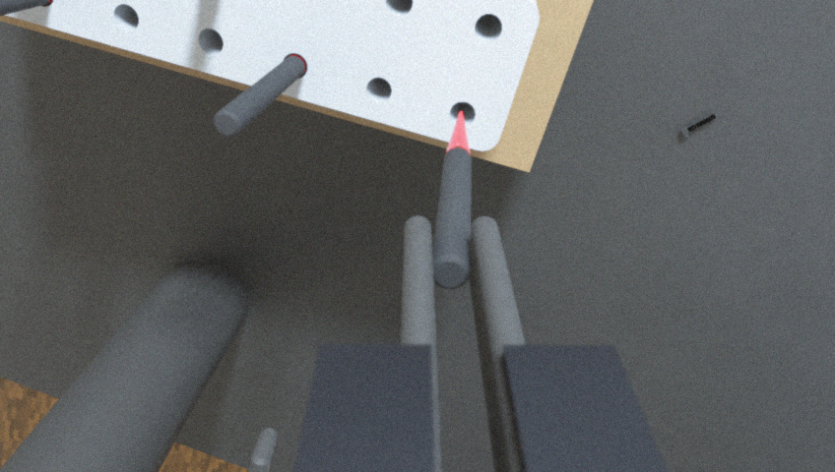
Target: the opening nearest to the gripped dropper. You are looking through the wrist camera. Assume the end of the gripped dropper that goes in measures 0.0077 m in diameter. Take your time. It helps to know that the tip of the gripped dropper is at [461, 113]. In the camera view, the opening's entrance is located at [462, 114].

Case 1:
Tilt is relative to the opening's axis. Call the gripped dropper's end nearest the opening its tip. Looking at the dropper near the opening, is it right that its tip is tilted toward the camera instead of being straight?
No
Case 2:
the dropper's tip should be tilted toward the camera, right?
yes
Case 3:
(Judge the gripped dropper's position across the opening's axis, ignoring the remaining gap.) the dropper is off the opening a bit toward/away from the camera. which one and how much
toward, 3 mm
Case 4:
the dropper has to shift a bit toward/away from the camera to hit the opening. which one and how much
away, 3 mm
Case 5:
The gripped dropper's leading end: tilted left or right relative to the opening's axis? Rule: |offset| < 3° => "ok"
ok
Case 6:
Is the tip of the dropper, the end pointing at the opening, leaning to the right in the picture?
No
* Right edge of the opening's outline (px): [475, 116]
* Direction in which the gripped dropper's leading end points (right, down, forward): [0.08, -0.44, 0.89]
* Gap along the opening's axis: 7 mm
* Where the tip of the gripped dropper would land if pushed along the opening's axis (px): [462, 106]
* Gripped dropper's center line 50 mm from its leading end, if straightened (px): [450, 167]
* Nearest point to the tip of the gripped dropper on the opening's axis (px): [461, 120]
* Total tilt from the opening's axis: 3.2°
